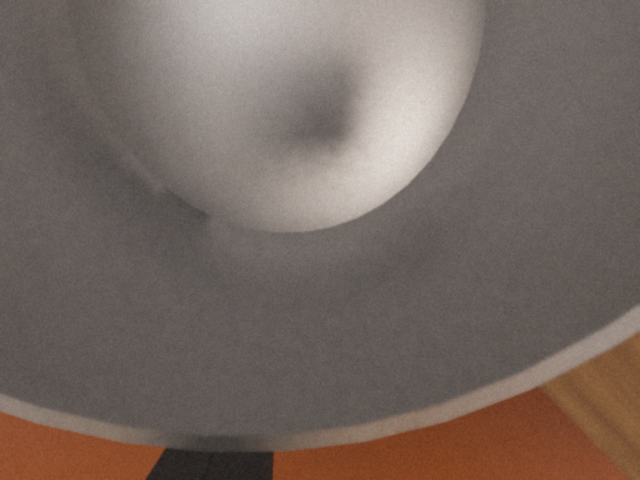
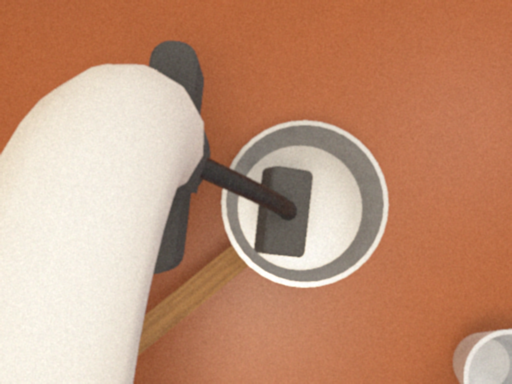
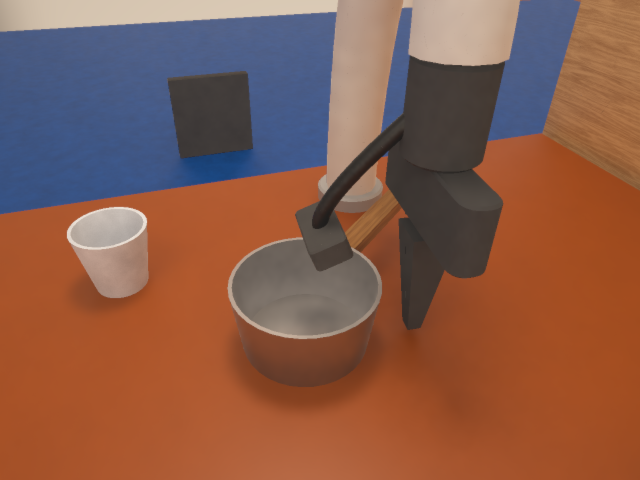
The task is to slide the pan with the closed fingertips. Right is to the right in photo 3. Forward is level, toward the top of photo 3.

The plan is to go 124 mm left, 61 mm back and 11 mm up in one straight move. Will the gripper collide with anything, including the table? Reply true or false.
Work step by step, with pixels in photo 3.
Path of the gripper's tip: (411, 325) to (280, 364)
Height above the table: 6 mm to 17 mm
After 24 mm, a finger hits the pan at (378, 275).
Answer: true
